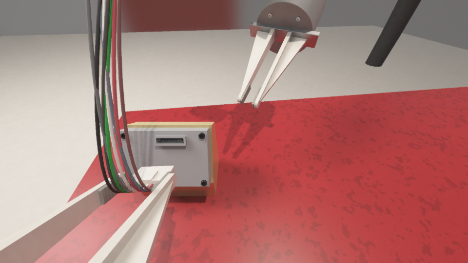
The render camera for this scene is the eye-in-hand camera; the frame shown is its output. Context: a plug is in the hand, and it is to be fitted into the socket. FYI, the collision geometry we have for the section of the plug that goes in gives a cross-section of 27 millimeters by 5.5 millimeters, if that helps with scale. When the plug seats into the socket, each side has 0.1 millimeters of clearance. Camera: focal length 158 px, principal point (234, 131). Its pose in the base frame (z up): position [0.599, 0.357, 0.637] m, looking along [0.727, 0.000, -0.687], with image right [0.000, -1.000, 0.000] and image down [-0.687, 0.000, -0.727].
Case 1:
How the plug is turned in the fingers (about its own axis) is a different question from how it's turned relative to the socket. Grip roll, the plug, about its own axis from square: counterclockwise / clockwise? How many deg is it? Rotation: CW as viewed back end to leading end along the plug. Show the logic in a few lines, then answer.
Across its leading end, its midline runs from (141, 169) to (174, 168)
Square in the fingers, that would run from (141, 169) to (174, 168)
So it's rolled about 0°
=> 0 deg
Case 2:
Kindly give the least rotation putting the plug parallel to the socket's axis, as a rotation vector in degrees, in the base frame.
[-3, 2, -4]
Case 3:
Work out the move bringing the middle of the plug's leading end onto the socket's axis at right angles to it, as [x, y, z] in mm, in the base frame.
[8.9, -0.9, 14.7]
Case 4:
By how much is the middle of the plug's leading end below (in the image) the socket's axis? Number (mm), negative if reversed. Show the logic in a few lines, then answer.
Leading end at (158, 169), socket at (169, 141)
Gap along the axis ≈ 26.2 mm
Pushed straight in, it lands at (170, 157)
Its miss has a component of 16.4 px down in the image
Scale that way ≈ 0.95 px/mm
Offset = 16.4 / 0.95 = 17.3 mm
=> 17.3
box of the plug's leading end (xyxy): [141, 165, 174, 172]
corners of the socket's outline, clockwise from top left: (155, 138), (183, 138), (183, 143), (156, 143)
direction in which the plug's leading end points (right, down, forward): [-0.09, -0.24, 0.97]
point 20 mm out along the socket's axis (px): (160, 147)
